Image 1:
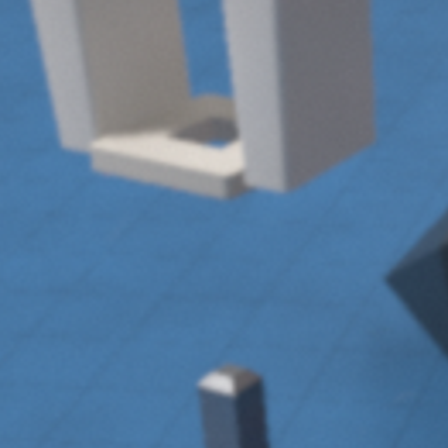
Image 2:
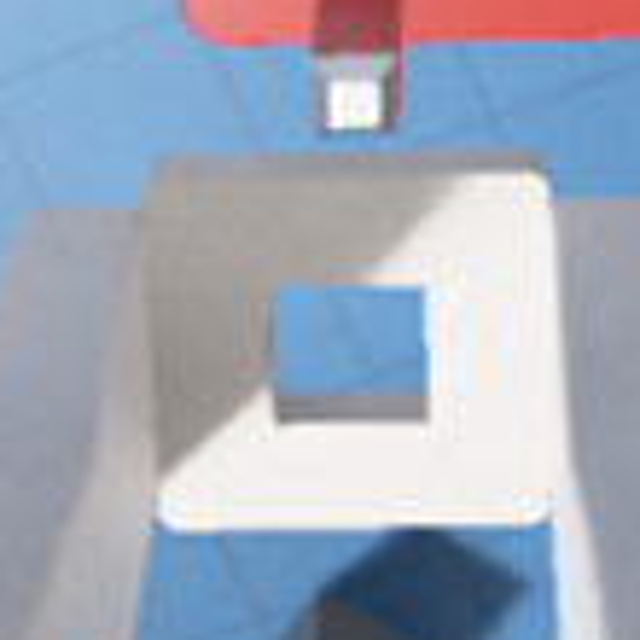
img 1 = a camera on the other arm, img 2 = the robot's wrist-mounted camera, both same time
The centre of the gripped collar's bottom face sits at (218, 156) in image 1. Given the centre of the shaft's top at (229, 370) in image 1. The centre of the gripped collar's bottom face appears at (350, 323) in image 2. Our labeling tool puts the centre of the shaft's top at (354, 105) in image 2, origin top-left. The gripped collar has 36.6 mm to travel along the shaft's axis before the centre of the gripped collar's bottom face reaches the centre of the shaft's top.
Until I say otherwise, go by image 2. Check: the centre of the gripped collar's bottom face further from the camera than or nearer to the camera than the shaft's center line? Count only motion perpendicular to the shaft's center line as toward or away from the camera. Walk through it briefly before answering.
Image 2: leading end at (350, 323), shaft at (354, 105)
Image 1: leading end at (218, 156), shaft at (229, 370)
Let g be the gap along the axis, d the offset away from image 2's camera, and s the offset to the right in image 2
s ≈ 0.8 mm
In image 2 it looks 15.6 mm out along the axis: 0.46 g + 0.89 d = 15.6
In image 1 it looks 33.4 mm out along the axis: 0.91 g - 0.29 d - 0.31 s = 33.4
Solving: g = 36.5 mm, d = -1.4 mm
Answer: Nearer
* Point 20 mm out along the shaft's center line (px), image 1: (218, 257)
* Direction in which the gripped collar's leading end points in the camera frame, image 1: [0.03, 0.92, 0.38]
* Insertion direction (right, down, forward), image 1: [0.04, 0.93, 0.38]
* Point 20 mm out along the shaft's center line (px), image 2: (346, 223)
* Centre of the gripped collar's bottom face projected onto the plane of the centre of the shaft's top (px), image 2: (363, 90)
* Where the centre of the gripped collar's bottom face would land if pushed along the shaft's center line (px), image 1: (239, 368)
